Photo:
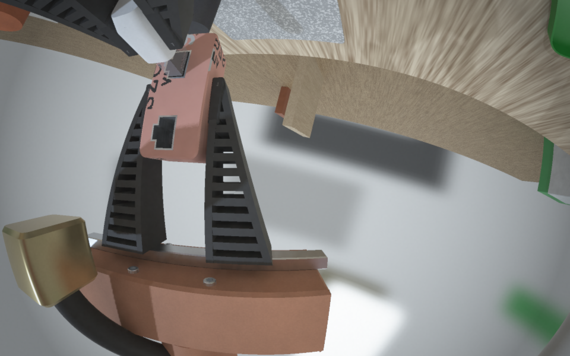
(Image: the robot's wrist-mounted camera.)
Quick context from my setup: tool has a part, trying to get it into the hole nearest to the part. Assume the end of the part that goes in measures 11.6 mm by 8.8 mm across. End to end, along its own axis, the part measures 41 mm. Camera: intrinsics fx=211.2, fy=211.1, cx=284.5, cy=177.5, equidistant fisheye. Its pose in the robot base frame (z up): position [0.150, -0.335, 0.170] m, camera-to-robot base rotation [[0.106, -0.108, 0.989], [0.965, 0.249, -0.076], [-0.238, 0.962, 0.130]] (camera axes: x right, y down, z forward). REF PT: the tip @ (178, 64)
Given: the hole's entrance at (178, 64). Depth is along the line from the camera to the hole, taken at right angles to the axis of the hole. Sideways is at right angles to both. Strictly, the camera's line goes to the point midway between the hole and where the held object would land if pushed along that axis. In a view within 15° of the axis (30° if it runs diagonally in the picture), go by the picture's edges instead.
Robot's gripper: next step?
It's lined up and straight, so push it straight in.
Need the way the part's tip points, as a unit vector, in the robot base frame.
[0.98, -0.16, 0.15]
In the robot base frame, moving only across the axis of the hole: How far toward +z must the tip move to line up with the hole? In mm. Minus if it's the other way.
0
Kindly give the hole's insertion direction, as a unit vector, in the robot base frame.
[0.98, -0.16, 0.15]
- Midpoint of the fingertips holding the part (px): (160, 34)
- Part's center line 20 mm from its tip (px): (158, 37)
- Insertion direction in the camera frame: [-0.08, 0.00, 1.00]
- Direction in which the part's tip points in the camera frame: [-0.08, 0.00, 1.00]
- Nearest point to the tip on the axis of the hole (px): (178, 64)
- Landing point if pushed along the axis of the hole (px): (178, 64)
